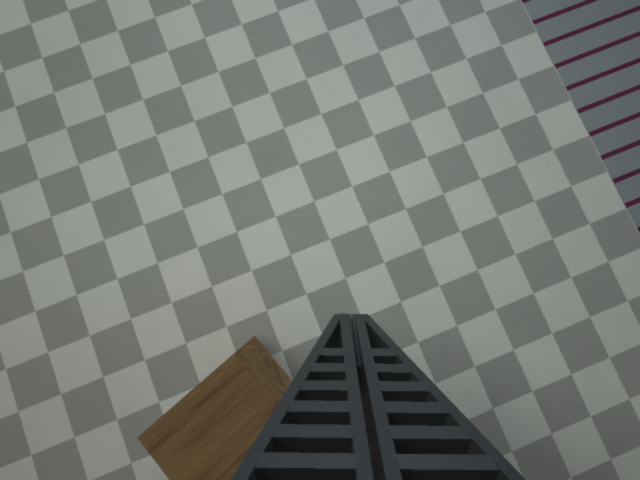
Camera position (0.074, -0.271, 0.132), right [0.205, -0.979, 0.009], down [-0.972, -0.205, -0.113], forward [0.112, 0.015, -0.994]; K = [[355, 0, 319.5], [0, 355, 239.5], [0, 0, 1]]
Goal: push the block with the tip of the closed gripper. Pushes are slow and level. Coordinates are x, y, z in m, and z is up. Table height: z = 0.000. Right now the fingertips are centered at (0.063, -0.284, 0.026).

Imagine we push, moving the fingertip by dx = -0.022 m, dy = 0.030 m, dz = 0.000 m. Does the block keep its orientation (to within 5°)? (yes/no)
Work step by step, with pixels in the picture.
The push goes from (350, 327) to (232, 380).
In the picture, it goes mostly left.
The center of mass is at (231, 410). Projected to the push's height, it's at (223, 421).
The push's line passes above the center of mass.
Pushing left, above the center of mass, turns it counterclockwise.
Answer: no
